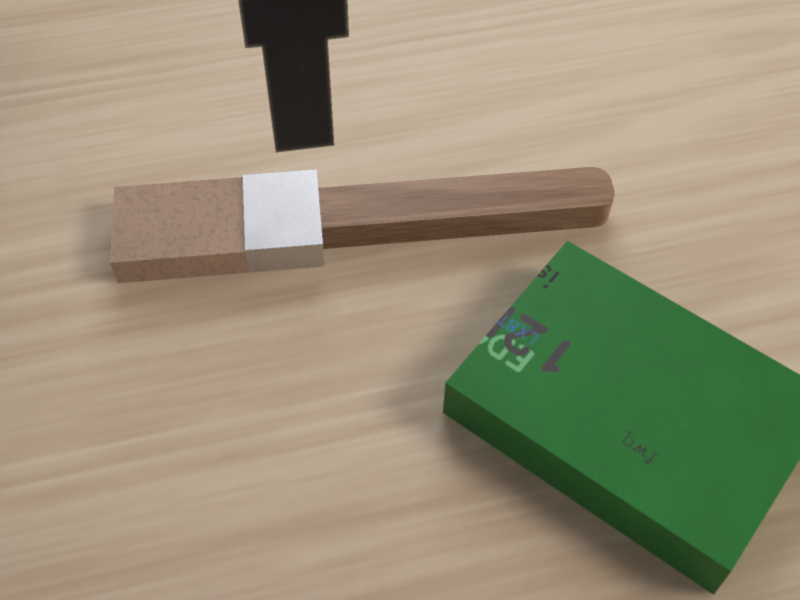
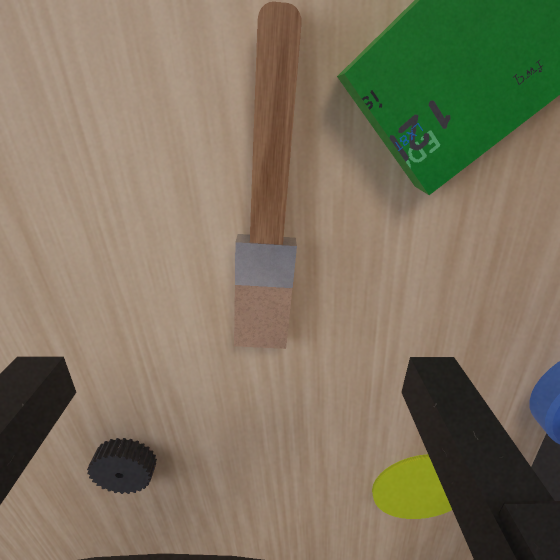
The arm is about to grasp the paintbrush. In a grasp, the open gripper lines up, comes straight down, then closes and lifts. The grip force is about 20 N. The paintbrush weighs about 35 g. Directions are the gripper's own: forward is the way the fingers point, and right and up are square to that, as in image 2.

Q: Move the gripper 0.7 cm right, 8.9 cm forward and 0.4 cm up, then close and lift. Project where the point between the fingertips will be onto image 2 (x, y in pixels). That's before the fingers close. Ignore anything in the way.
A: [266, 249]

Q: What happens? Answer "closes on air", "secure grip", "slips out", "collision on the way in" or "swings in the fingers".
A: closes on air

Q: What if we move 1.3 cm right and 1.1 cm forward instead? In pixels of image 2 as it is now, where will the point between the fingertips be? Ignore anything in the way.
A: [280, 349]

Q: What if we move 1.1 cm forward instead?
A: [242, 350]

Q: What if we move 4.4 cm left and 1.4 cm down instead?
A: [103, 404]
